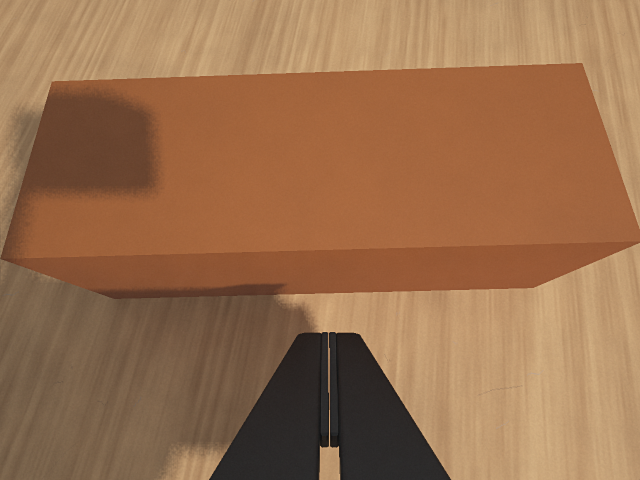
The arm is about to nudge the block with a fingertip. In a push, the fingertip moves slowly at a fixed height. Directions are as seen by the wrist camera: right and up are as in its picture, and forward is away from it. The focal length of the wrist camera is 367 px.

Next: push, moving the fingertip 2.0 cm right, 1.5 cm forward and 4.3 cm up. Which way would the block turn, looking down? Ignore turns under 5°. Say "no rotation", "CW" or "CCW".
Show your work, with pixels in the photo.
The push goes from (328, 337) to (390, 186).
In the photo, it goes mostly up.
The center of mass is at (318, 195). Projected to the push's height, it's at (316, 161).
The push's line passes right of the center of mass.
Pushing up, right of the center of mass, turns it counterclockwise.
Answer: CCW
